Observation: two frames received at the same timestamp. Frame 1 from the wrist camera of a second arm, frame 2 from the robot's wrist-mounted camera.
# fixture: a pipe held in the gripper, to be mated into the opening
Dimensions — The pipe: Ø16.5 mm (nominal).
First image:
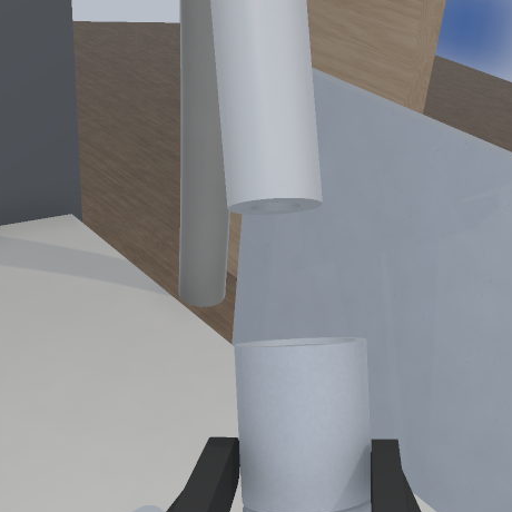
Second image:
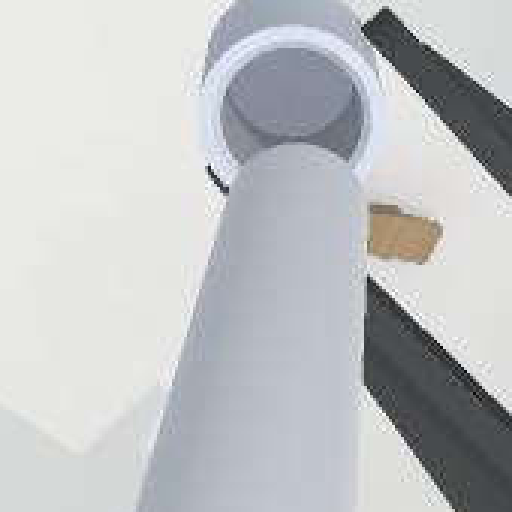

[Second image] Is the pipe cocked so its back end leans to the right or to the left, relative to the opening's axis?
Left
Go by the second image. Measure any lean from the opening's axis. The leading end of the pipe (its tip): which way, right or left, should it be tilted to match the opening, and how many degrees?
Left, 3°
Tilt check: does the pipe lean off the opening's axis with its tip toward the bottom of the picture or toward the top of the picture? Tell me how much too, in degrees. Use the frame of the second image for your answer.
0 deg
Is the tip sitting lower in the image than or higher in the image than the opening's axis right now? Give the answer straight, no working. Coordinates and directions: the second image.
Lower
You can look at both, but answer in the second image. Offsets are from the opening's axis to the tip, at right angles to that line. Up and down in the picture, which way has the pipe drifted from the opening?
Down
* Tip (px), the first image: (275, 206)
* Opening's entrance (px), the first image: (300, 341)
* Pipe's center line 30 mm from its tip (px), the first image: (261, 34)
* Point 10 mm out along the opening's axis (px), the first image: (298, 287)
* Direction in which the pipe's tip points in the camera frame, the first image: [0.08, 1.00, 0.02]
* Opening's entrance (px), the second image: (292, 120)
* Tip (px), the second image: (297, 212)
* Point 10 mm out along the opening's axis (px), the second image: (292, 139)
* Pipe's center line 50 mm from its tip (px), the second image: (272, 364)
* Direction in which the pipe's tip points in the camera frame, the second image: [-0.02, -0.33, 0.95]
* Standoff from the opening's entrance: 0.0241 m
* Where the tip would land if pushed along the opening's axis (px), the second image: (295, 158)
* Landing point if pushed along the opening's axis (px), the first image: (281, 343)
